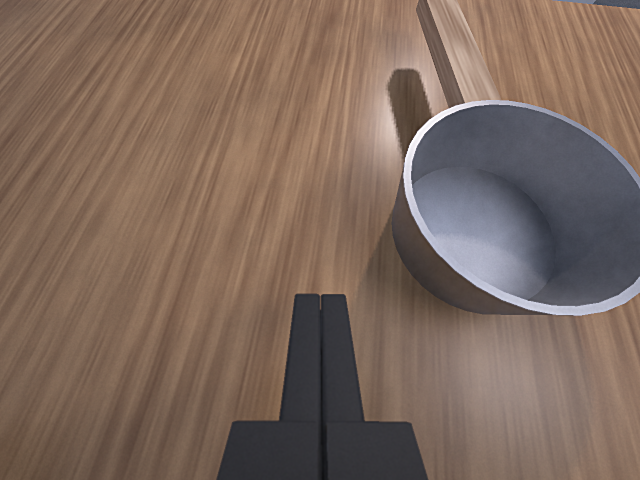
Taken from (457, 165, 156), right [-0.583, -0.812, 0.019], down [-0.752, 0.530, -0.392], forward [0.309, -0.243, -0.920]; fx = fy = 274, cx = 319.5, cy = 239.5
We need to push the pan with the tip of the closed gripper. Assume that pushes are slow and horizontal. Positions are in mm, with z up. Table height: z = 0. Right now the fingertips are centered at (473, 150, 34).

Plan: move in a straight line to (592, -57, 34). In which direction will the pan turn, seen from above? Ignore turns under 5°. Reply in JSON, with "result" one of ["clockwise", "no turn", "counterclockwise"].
{"result": "clockwise"}

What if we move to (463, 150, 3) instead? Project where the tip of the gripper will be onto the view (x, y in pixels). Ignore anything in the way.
(329, 329)
